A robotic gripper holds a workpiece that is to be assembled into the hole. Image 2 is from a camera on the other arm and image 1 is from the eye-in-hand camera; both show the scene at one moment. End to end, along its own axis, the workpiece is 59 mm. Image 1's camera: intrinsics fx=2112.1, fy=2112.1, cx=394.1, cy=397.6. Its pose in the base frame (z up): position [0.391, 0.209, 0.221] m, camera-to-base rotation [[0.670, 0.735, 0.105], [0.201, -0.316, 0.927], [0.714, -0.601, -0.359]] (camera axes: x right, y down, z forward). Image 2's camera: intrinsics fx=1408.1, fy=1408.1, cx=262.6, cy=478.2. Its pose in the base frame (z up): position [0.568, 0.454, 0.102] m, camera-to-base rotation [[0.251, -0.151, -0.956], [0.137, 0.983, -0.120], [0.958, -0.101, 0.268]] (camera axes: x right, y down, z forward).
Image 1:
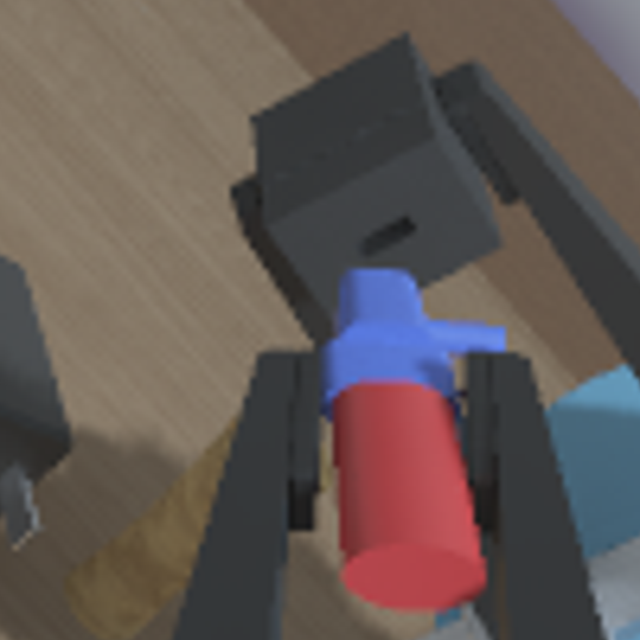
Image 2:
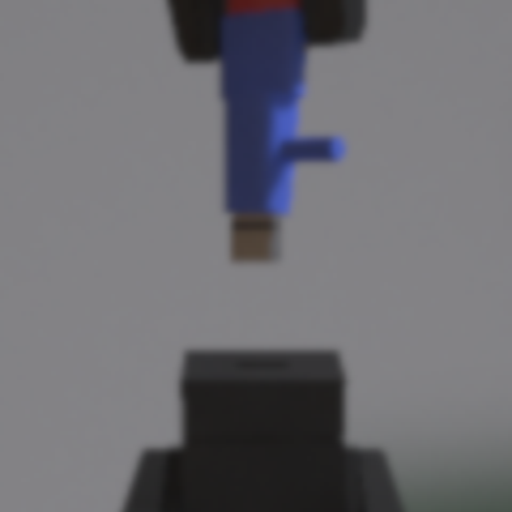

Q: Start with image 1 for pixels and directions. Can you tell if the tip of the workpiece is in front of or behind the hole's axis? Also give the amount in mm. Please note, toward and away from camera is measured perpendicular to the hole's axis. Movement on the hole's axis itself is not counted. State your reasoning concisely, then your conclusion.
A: Image 1: tip at (373, 277), hole at (386, 237)
Image 2: tip at (255, 262), hole at (262, 364)
Let g be the gap along the axis, d the offset away from image 1's camera, and s the offset to the right in image 1
s ≈ -2.1 mm
In image 1 it looks 3.6 mm out along the axis: 0.55 g + 0.83 d + 0.01 s = 3.6
In image 2 it looks 12.8 mm out along the axis: 0.97 g - 0.22 d - 0.07 s = 12.8
Solving: g = 12.2 mm, d = -3.7 mm
=> In front, 3.7 mm
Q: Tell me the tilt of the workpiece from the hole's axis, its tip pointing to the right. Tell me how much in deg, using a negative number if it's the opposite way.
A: 1
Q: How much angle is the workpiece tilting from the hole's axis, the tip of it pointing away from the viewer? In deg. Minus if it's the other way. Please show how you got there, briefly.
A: Tip at (373, 277)
50 mm back along its center line: (406, 520)
If it were straight, that would be at (443, 624)
The difference has a component of 99.0 px toward the viewer
At about 9.31 px/mm, that's 99.0 / 9.31 = 10.6 mm
Its tail end leans asin(10.6 / 50) = 12° that way, so its tip points away from the viewer
=> 12
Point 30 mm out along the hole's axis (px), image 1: (423, 411)
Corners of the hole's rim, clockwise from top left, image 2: (236, 362), (288, 361), (288, 366), (236, 366)
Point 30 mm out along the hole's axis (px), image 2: (261, 118)
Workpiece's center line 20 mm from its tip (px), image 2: (261, 100)
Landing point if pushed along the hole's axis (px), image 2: (255, 356)
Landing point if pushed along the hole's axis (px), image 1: (360, 212)
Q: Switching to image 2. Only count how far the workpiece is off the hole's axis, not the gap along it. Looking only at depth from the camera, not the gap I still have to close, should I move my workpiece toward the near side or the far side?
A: Toward the near side.
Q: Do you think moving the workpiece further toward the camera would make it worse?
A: No
